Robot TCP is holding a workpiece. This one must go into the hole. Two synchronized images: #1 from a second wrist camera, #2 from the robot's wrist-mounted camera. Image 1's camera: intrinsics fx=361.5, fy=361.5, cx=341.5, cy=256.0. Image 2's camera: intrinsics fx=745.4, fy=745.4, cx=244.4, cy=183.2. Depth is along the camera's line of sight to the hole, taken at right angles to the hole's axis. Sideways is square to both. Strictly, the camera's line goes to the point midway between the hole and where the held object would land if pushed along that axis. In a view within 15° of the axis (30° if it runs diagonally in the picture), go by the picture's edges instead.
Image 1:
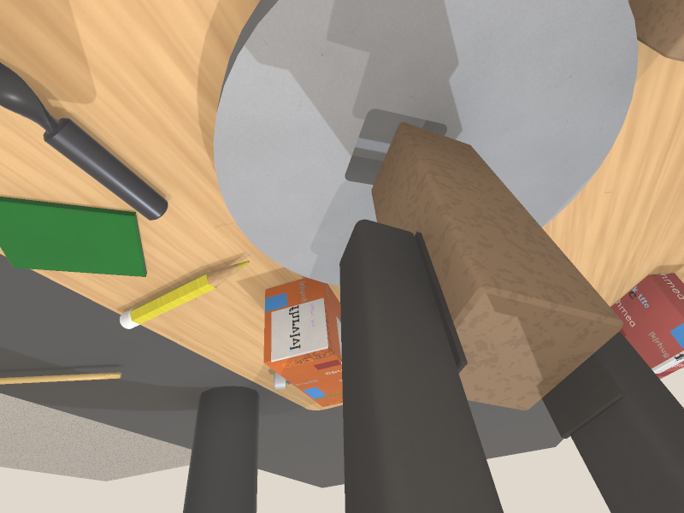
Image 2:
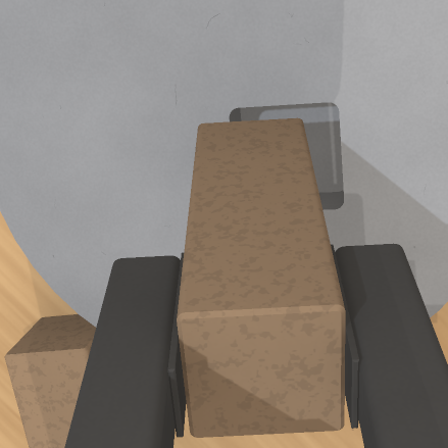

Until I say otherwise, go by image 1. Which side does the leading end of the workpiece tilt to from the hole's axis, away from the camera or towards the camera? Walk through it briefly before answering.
Leading end at (419, 169)
50 mm back along its center line: (457, 251)
If it were straight, that would be at (465, 283)
The difference has a component of 26.8 px towards the camera
At about 2.08 px/mm, that's 26.8 / 2.08 = 12.9 mm
Its tail end leans asin(12.9 / 50) = 15° that way, so its leading end points away from the camera
So: Away
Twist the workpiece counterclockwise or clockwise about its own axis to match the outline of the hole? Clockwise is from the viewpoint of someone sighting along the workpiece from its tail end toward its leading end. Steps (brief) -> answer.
Across its leading end, its midline runs from (404, 200) to (436, 135)
Matched to the hole, that would run from (406, 200) to (434, 134)
So it's rolled about 3° clockwise
So: Counterclockwise
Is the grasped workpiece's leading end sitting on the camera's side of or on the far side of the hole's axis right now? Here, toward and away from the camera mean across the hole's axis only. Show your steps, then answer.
Image 1: leading end at (419, 169), hole at (393, 154)
Image 2: leading end at (252, 167), hole at (286, 159)
Let g be the gap along the axis, d the offset away from image 1's camera, and s the offset to the right in image 1
s ≈ 6.5 mm
In image 1 it looks 8.4 mm out along the axis: 0.61 g + 0.79 d - 0.03 s = 8.4
In image 2 it looks -7.4 mm across the axis (right is positive): -0.93 d - 0.36 s = -7.4
Solving: g = 7.0 mm, d = 5.4 mm
So: Far side
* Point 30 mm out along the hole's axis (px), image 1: (413, 211)
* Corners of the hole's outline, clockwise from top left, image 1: (369, 107), (450, 125), (413, 191), (343, 180)
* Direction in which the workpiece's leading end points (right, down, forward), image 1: [-0.02, -0.60, 0.80]
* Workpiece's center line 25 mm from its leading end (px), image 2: (255, 212)
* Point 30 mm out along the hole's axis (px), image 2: (272, 189)
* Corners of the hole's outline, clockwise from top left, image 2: (228, 108), (338, 101), (344, 209), (238, 212)
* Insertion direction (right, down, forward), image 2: [0.16, -0.27, 0.95]
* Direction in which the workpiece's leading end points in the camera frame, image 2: [-0.01, -0.45, 0.89]
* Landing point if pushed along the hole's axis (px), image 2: (256, 161)
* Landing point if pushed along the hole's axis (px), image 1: (414, 157)
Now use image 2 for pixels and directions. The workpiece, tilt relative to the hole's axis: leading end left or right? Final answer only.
Left
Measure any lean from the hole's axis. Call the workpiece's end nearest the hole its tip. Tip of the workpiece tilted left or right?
Left
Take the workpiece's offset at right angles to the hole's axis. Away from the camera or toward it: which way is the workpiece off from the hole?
away
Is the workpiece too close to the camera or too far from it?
Too far
